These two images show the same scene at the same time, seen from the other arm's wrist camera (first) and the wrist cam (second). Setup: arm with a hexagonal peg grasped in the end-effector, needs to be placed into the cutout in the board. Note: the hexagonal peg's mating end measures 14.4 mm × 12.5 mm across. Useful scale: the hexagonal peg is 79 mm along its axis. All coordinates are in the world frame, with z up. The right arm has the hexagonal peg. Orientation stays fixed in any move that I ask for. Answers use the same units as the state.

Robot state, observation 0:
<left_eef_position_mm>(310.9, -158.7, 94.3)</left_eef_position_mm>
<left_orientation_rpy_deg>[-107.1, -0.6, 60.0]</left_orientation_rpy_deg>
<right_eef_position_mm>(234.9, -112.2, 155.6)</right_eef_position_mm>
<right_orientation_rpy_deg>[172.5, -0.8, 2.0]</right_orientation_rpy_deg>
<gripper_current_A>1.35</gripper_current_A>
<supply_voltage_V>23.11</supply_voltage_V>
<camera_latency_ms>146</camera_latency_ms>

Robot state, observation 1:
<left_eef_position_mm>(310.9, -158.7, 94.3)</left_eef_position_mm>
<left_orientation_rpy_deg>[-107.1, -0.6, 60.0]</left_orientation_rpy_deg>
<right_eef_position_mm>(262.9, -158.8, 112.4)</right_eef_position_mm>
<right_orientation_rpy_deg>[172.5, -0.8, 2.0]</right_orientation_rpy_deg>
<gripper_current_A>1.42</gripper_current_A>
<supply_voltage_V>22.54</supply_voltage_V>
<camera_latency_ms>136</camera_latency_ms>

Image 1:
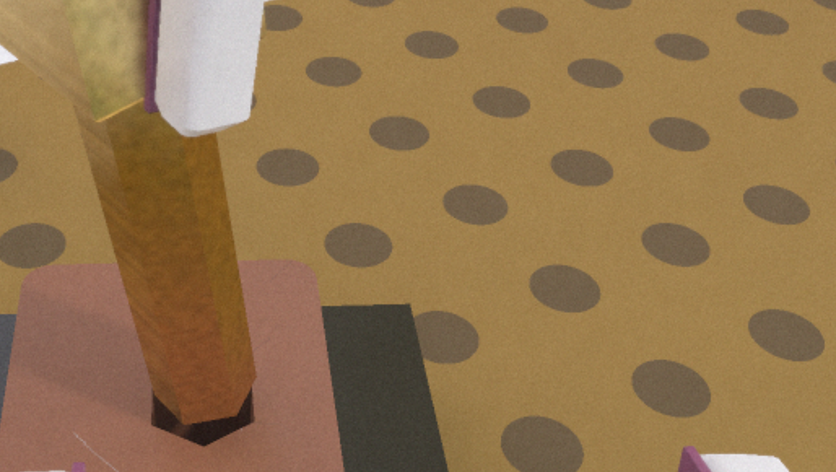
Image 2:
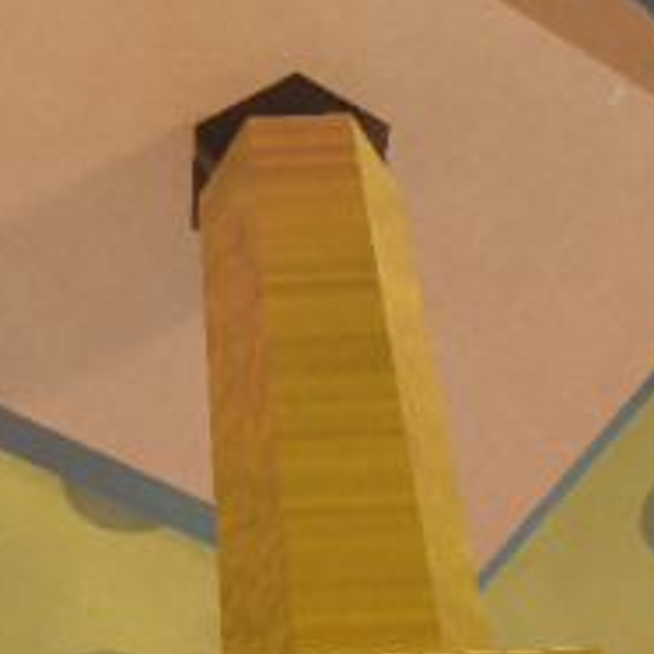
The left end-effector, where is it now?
(310.9, -158.7, 94.3)

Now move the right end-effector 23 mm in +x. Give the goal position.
(285.9, -158.8, 112.4)

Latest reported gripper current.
1.42 A
